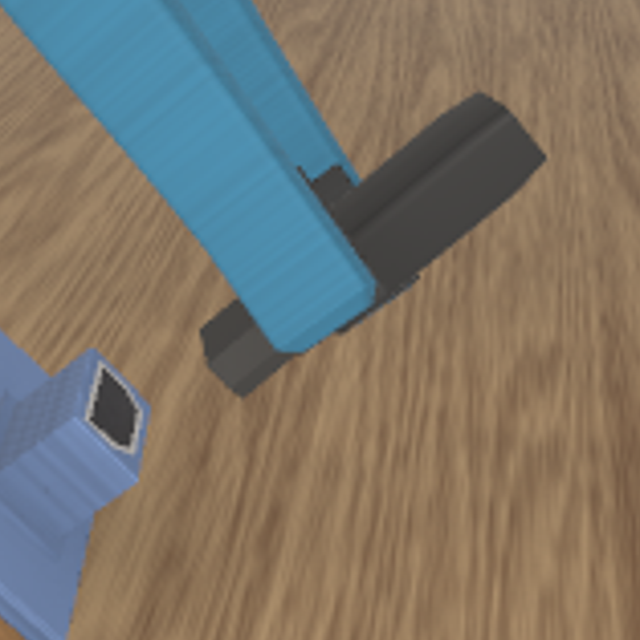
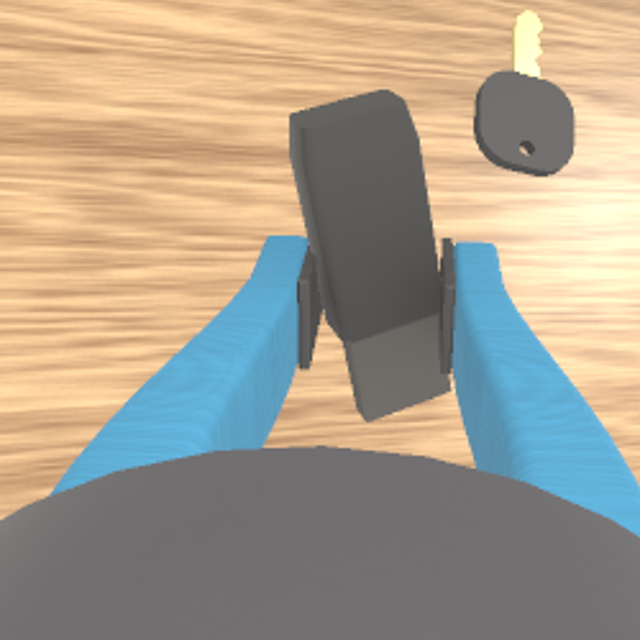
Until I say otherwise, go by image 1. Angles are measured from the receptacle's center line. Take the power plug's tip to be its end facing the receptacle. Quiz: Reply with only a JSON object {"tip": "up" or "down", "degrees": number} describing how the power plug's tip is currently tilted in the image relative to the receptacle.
{"tip": "down", "degrees": 4}

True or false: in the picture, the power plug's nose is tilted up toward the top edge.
False

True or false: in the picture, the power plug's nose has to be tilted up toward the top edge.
True

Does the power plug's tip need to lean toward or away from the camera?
It needs to lean away from the camera.

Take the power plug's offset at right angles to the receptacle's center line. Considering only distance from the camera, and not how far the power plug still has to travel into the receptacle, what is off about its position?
It is too close to the camera

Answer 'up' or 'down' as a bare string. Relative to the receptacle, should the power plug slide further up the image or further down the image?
up

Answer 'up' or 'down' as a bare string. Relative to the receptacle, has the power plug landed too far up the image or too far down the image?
down
